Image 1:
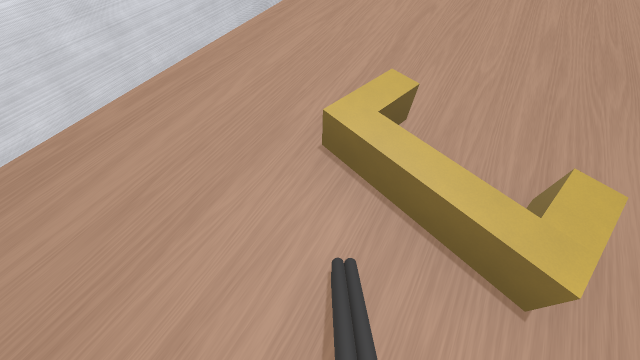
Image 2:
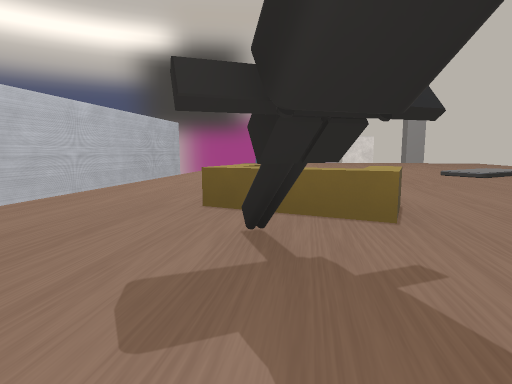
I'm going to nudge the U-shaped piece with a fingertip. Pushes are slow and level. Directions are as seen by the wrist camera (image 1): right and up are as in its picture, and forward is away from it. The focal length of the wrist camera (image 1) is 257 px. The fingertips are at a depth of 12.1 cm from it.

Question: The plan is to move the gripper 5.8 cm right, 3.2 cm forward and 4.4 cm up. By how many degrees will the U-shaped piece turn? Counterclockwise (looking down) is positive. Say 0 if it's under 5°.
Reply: 0

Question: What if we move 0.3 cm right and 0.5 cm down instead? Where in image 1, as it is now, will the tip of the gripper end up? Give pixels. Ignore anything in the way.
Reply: (350, 281)

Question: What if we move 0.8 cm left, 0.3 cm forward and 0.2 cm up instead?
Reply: (325, 266)
